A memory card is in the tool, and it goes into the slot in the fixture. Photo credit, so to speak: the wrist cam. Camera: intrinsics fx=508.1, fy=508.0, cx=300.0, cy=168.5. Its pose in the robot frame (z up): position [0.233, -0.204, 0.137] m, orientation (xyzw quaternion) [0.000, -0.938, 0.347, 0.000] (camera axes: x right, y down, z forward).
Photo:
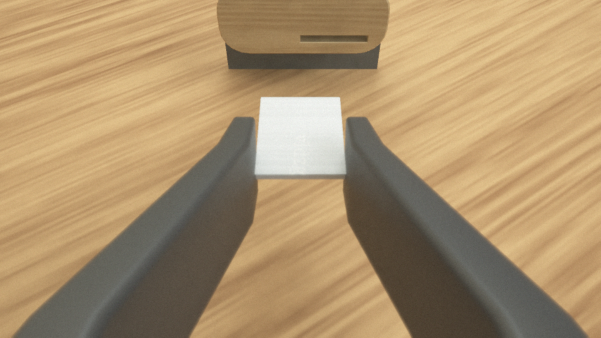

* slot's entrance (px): (333, 39)
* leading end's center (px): (300, 99)
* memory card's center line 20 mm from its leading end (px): (300, 145)
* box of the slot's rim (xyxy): [300, 35, 368, 42]
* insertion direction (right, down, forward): [0.00, -0.76, 0.65]
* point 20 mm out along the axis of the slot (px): (336, 73)
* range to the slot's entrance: 19.3 cm
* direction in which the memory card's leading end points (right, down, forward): [0.00, -0.73, 0.68]
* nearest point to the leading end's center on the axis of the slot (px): (339, 113)
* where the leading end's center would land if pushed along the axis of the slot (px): (300, 24)
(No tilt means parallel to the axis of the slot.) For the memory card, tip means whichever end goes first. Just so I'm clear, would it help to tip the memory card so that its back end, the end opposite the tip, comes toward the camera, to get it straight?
No
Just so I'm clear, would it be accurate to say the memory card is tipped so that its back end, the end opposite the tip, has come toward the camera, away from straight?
Yes
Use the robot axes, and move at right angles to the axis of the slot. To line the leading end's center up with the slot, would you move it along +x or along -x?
-x
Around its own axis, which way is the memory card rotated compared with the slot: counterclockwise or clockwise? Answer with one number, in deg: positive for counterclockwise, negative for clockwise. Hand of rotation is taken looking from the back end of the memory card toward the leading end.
0
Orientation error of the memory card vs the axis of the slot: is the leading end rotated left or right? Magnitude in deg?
0°
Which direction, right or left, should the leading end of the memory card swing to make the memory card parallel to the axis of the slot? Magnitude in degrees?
0°
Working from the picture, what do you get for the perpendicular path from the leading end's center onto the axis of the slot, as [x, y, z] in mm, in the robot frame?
[-12.3, 0.0, -6.0]
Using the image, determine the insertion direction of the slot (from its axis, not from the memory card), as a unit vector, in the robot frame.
[0.00, -1.00, 0.00]
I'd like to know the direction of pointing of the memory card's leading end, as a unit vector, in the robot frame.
[0.00, -1.00, -0.04]
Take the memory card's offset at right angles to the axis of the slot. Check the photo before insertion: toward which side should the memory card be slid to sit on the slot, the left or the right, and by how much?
The right, 11.9 mm
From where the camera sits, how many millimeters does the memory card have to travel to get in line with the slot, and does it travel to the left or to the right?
11.9 mm, to the right
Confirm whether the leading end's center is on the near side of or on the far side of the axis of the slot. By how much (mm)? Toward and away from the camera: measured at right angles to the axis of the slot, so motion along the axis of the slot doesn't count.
6.7 mm to the near side
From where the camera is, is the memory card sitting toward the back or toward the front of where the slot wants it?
front
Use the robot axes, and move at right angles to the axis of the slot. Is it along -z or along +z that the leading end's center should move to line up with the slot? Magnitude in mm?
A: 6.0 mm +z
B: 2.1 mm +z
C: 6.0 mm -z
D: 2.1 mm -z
C
